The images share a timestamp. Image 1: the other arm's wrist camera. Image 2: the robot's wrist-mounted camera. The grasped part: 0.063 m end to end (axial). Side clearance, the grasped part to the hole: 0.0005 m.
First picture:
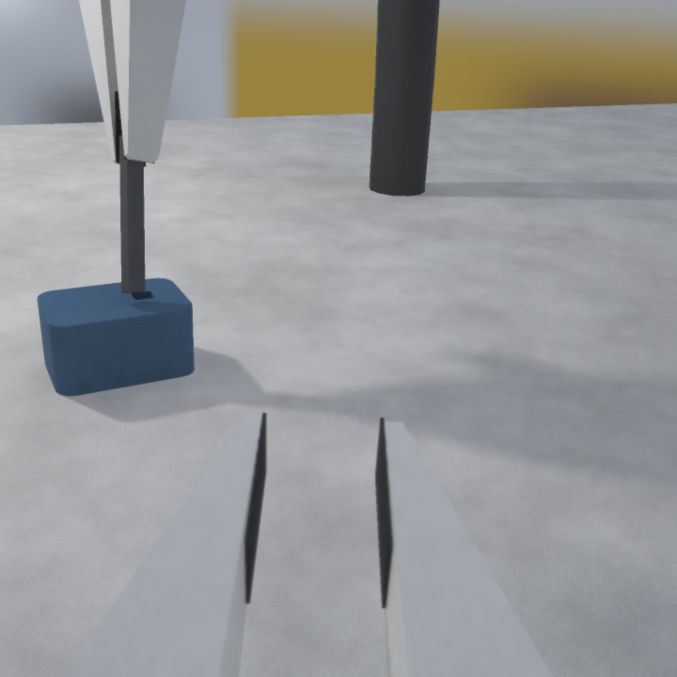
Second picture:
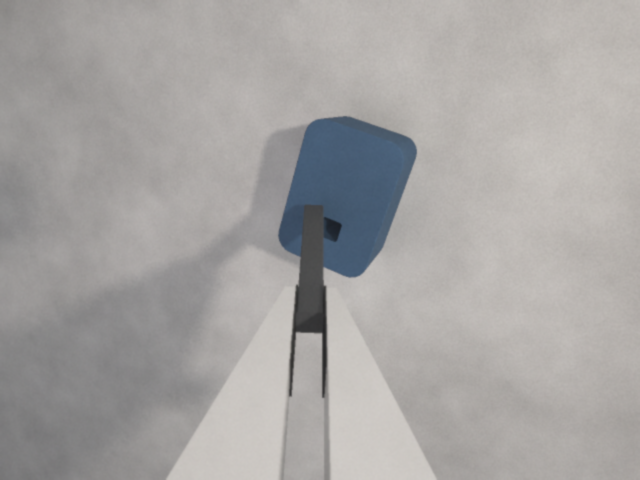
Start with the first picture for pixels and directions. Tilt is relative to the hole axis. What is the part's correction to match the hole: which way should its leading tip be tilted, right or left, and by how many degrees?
Right, 3 degrees

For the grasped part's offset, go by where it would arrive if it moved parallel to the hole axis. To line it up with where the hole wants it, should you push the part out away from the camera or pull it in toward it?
Push out

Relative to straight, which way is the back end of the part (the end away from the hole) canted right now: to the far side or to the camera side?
Far side

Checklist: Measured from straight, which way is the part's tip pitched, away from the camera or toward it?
The tip is pitched 25° toward the camera.

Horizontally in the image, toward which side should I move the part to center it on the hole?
The right.
